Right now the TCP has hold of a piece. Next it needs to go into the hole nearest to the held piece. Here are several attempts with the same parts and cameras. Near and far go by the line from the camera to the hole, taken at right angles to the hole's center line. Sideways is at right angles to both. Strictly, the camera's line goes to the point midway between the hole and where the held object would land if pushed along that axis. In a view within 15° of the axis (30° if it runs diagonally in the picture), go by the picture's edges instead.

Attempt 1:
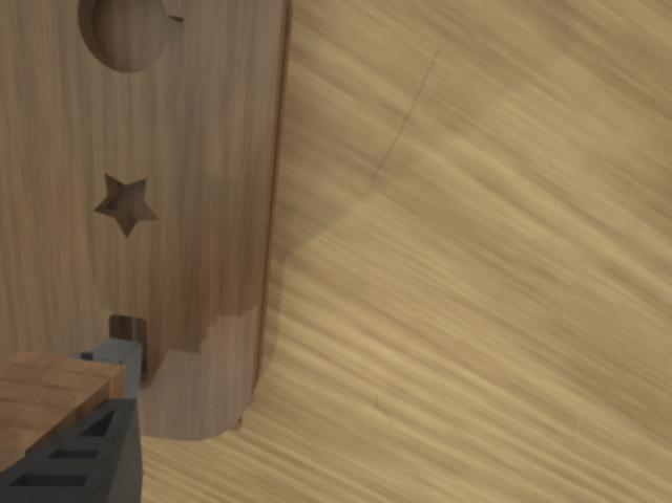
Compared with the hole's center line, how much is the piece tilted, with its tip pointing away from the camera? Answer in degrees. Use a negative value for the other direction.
7

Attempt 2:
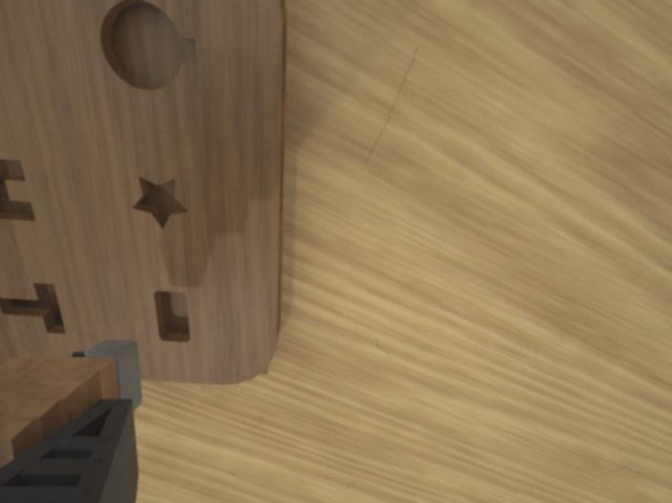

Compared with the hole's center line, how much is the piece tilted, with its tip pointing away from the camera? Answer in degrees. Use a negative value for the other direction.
13

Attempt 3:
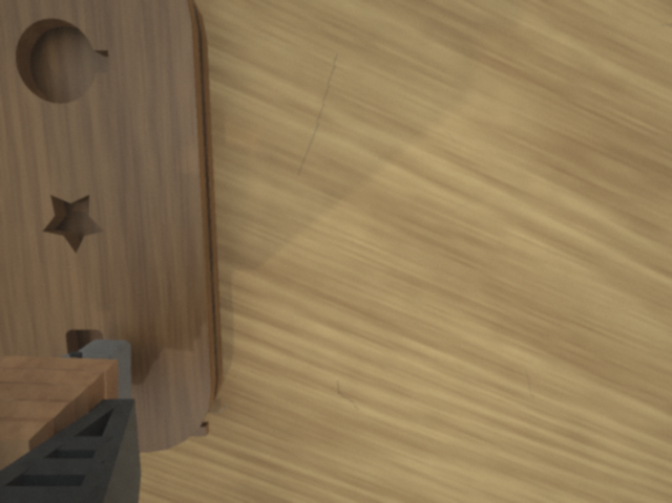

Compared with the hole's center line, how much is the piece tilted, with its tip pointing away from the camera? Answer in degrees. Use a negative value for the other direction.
3

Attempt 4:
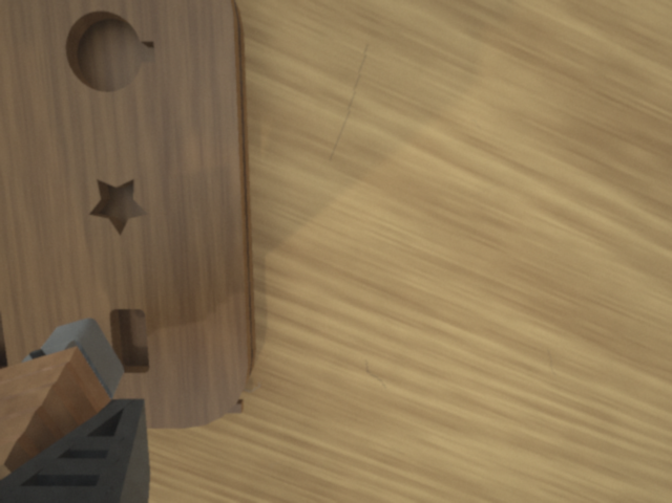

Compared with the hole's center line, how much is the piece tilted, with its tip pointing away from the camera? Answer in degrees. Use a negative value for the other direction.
1

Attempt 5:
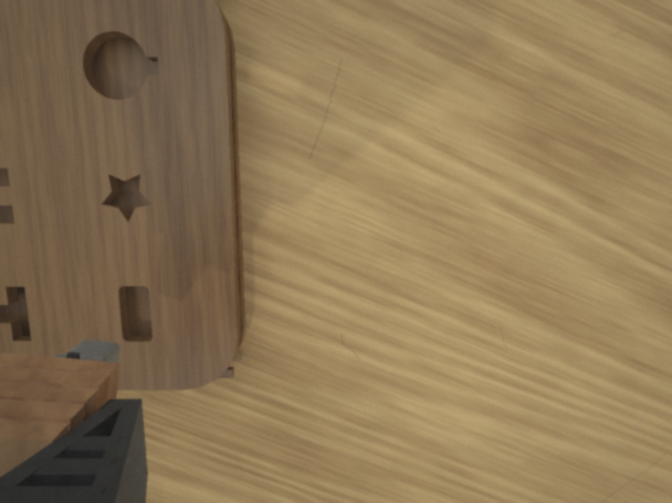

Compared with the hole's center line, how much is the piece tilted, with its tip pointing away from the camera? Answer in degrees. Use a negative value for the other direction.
8
